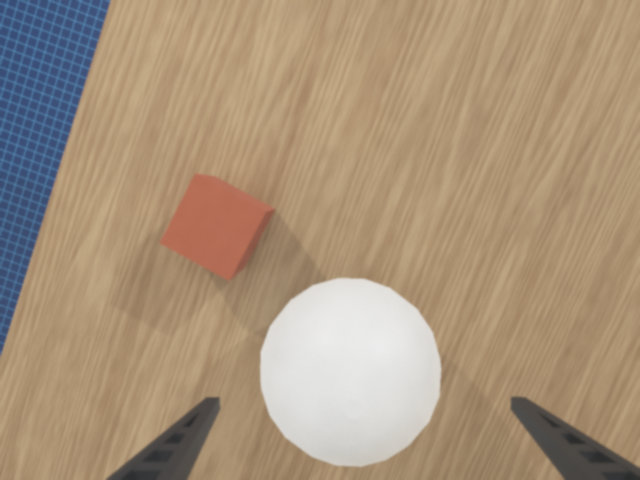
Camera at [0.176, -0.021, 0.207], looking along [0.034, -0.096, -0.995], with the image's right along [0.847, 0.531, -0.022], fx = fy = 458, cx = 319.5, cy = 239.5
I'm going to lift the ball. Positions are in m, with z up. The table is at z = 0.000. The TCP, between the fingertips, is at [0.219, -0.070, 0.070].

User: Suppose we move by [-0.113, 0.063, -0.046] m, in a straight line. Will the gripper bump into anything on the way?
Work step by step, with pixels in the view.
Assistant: Path of the gripper's tip: [364, 403] to [198, 67]
Height above the table: 0.070 m to 0.024 m
Nothing is in the way.
Answer: No

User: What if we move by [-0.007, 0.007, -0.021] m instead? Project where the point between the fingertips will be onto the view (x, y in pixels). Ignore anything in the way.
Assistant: [353, 351]

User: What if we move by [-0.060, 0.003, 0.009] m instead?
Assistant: [197, 299]

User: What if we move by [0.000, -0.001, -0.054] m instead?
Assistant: [352, 347]

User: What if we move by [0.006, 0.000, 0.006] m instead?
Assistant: [383, 423]

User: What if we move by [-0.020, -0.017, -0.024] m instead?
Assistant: [287, 382]
